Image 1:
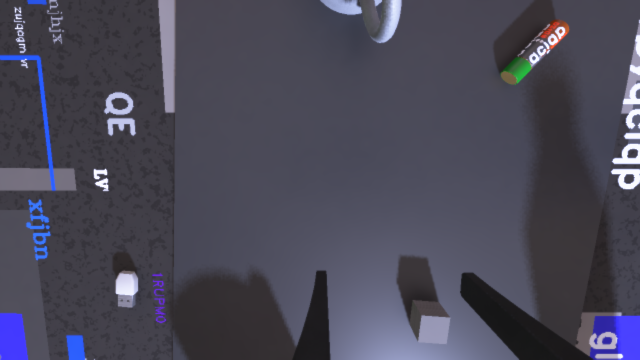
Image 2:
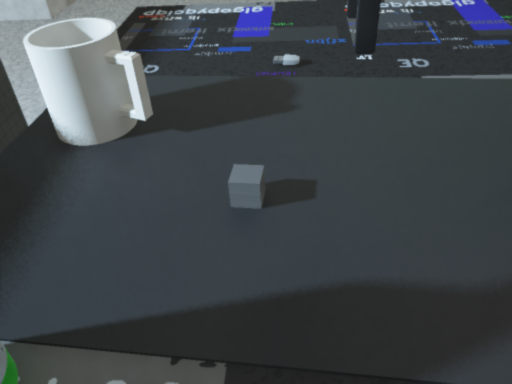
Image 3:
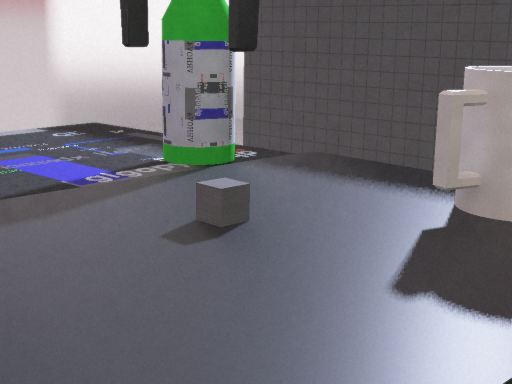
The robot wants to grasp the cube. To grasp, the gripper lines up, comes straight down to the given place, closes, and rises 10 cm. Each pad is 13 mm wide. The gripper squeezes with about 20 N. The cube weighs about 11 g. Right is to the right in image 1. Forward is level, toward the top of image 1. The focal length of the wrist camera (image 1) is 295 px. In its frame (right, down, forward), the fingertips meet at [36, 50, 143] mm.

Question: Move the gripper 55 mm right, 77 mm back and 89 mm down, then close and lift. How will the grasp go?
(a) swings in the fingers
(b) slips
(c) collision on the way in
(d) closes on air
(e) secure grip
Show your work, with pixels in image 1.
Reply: Open fingertips: [391, 320] and [471, 321]
Their height above the table: 14 mm
Way in: clear.
The fingers overlap it by 8 mm from their tips.
Width at the pads: 22 mm
Once gripped, the pads press on it head-on.
Weight: about 11 g
Center of mass: [428, 321], 2 mm horizontally from the middle of where it's gripped
The pads can hold that.
Answer: e
